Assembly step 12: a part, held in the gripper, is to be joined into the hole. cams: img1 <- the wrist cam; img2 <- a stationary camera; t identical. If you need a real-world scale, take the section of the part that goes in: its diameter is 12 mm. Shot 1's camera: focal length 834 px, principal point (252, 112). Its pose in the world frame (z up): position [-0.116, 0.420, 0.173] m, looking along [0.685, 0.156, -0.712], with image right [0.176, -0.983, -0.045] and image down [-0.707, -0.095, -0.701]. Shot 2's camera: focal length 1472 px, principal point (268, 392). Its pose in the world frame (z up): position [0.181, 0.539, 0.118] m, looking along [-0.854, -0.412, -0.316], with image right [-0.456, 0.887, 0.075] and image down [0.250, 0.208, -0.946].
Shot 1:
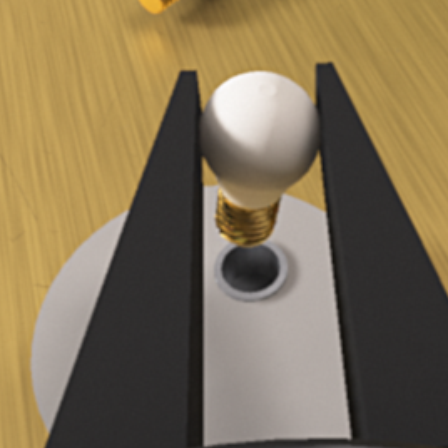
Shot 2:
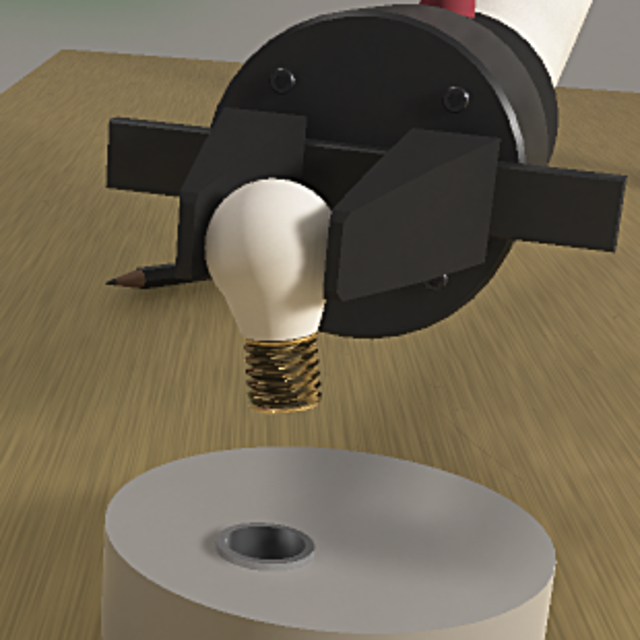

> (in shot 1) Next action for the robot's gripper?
Tilt the part's top 8.9 degrees left, pivoting on its leading end. Move the part 5 mm to the far side. Then push it straight in.
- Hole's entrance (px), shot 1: (250, 267)
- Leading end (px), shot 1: (244, 223)
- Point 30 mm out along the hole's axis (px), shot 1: (243, 177)
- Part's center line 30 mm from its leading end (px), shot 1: (263, 114)
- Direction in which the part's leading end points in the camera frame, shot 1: [-0.11, 0.71, 0.70]
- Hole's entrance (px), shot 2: (265, 542)
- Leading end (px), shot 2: (285, 403)
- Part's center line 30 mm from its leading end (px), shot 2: (270, 217)
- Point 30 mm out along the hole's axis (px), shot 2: (279, 365)
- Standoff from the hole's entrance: 22 mm
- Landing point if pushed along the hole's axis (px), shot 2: (274, 531)
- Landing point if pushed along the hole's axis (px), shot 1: (250, 286)
